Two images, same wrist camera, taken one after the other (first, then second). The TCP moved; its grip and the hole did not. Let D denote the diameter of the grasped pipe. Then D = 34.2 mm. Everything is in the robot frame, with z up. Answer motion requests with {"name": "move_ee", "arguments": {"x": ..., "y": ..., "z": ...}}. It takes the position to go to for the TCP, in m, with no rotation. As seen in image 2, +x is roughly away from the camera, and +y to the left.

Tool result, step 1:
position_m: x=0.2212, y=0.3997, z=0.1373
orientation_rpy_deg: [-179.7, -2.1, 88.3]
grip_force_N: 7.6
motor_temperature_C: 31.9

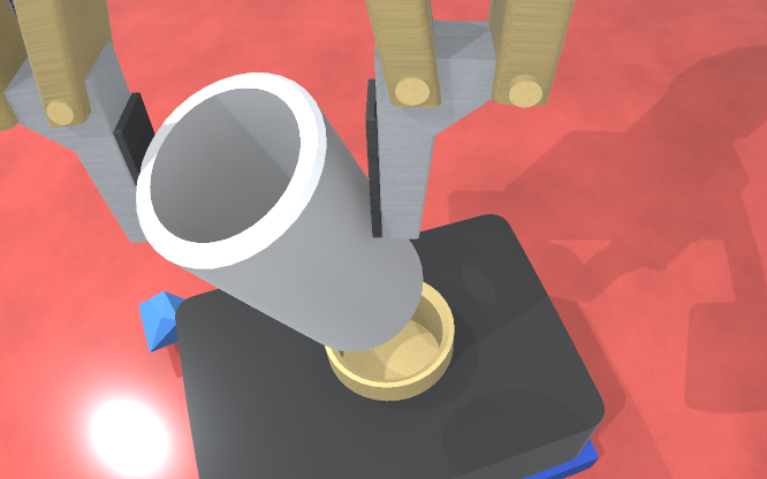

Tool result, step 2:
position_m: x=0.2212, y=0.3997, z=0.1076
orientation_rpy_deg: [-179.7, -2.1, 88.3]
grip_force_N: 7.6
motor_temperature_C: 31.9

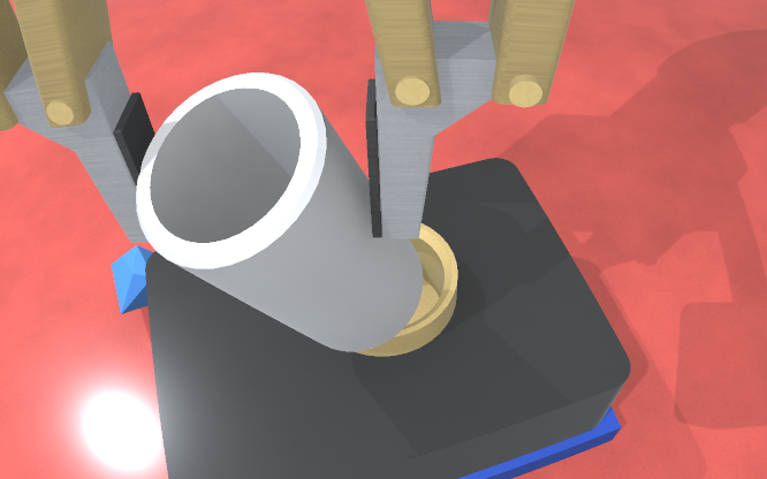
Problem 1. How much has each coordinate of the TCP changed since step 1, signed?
x=0.0000, y=0.0000, z=-0.0297
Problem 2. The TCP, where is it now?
x=0.2212, y=0.3997, z=0.1076
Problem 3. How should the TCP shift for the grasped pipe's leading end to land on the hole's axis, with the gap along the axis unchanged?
{"name": "move_ee", "arguments": {"x": 0.2334, "y": 0.3938, "z": 0.1076}}
